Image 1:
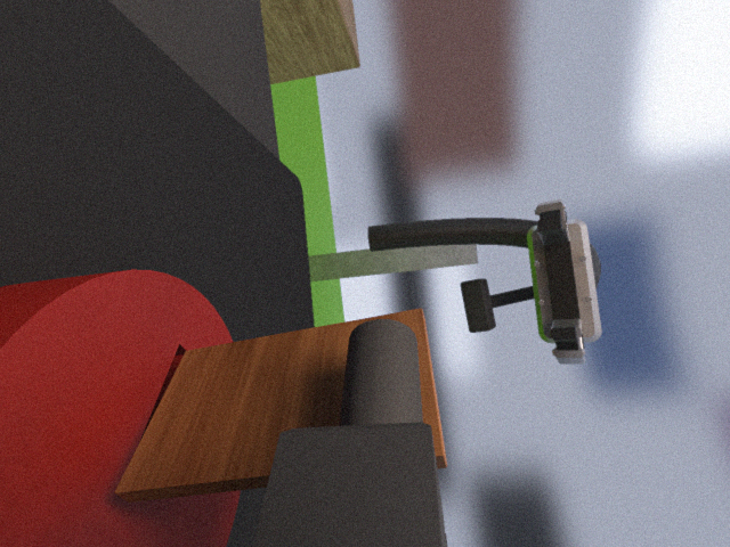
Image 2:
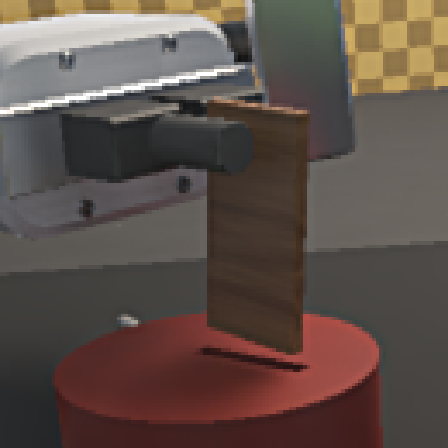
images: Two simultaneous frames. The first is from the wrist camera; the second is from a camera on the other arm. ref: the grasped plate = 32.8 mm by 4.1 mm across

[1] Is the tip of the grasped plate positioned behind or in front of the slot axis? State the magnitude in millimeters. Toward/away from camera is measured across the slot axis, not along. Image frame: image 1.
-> 4.4 mm in front

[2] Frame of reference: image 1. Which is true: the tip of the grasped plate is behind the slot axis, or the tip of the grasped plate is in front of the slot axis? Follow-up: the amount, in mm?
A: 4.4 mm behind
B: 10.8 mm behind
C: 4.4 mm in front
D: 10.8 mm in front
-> C

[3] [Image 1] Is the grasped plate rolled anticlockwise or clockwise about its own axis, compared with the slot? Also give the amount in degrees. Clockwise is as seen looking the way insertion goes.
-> 10° clockwise

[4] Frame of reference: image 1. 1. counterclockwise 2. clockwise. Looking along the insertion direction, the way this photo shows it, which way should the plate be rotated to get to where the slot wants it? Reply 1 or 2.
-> 1

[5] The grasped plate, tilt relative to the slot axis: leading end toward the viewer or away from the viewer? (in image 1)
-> away

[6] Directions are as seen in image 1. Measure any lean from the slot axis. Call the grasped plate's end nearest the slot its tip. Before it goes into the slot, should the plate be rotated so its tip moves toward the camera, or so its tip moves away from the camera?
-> It should be rotated so its tip moves toward the camera.
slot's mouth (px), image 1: (159, 414)
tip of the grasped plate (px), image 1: (160, 415)
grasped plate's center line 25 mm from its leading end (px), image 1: (267, 399)
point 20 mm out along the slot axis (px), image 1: (241, 409)
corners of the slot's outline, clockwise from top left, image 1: (179, 343), (190, 354), (134, 502), (117, 496)
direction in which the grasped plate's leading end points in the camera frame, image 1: [-0.97, 0.20, 0.17]
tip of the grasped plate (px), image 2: (252, 339)
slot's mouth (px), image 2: (250, 358)
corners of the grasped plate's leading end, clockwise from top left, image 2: (206, 327), (217, 324), (302, 352), (290, 355)
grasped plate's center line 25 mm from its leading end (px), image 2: (254, 244)
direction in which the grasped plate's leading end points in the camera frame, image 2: [-0.01, 0.92, 0.39]
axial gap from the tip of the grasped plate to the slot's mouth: 3.7 mm
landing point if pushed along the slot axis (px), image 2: (253, 353)
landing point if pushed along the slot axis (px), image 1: (145, 416)
